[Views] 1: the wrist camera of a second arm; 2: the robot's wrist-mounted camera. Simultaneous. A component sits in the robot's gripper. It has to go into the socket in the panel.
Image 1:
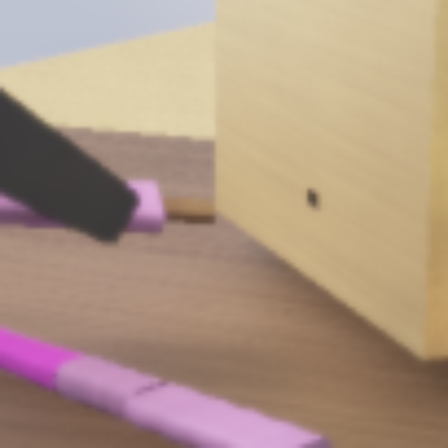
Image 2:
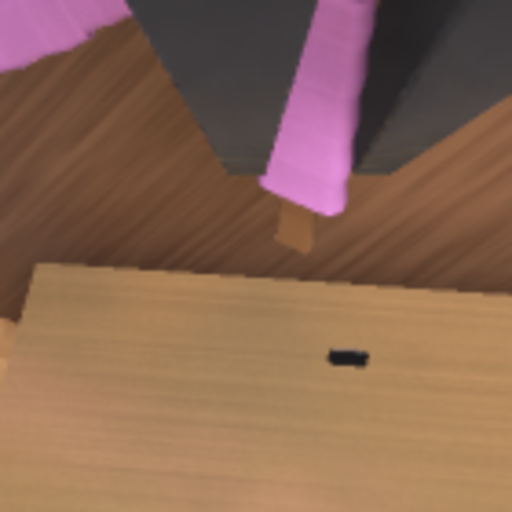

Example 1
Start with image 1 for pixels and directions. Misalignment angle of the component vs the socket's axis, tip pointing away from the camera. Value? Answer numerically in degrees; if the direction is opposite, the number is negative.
-1
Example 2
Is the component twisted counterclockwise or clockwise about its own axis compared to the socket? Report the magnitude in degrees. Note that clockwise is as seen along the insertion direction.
Can't tell exactly from this view: probably between 45° clockwise and 9° clockwise. A closer look or another angle would help.
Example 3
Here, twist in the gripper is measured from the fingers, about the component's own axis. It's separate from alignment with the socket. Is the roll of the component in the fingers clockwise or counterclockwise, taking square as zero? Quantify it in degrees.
Hard to tell from this view: probably between 56° clockwise and 21° clockwise. I'd look again from closer, or from another side.
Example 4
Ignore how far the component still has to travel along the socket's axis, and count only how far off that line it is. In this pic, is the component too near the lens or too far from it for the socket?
Too near
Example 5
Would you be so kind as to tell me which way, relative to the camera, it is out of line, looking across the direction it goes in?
Toward the camera
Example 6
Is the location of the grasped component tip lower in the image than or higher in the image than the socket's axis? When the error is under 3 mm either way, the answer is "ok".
ok
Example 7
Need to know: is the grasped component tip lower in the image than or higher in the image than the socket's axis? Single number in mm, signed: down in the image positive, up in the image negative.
1
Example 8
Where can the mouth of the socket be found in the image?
(313, 199)
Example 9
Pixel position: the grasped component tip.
(212, 212)
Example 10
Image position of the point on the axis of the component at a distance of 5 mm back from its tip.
(176, 209)
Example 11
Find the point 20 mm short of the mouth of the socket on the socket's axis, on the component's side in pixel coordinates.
(176, 210)
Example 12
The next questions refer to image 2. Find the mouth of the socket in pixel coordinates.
(348, 357)
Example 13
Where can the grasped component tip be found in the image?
(295, 242)
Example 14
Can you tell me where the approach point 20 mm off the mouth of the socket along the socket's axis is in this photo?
(361, 215)
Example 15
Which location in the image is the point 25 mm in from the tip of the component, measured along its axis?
(320, 47)
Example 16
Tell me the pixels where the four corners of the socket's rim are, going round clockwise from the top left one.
(330, 349), (367, 351), (366, 366), (328, 363)
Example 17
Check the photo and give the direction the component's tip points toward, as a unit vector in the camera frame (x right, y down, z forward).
[-0.01, 0.55, 0.83]
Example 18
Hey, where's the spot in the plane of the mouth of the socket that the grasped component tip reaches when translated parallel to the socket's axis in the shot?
(289, 359)
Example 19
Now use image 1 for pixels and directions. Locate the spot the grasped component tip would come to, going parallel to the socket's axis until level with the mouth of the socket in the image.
(330, 202)
